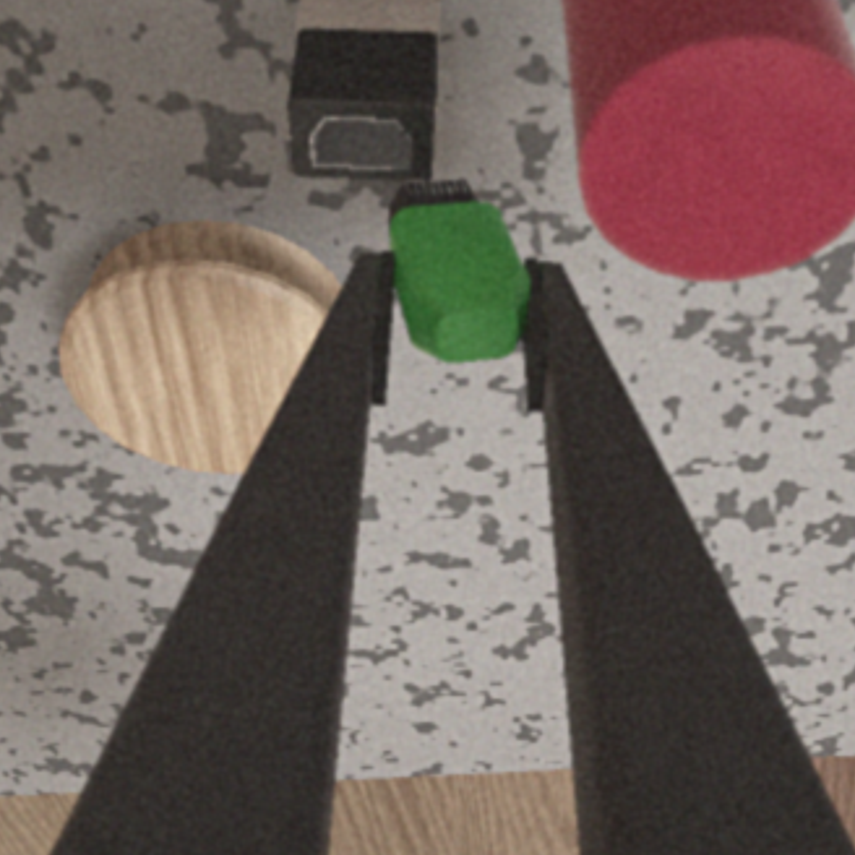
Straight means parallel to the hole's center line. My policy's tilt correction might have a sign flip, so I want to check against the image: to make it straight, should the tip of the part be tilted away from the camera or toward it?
The tip should be tilted toward the camera.
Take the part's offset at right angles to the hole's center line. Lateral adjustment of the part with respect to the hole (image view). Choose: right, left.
Left
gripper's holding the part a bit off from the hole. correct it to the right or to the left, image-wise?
to the left
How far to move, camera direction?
8.5 mm toward the camera.
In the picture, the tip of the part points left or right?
left
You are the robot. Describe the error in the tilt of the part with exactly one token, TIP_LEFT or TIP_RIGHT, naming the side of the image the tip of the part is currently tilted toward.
TIP_LEFT
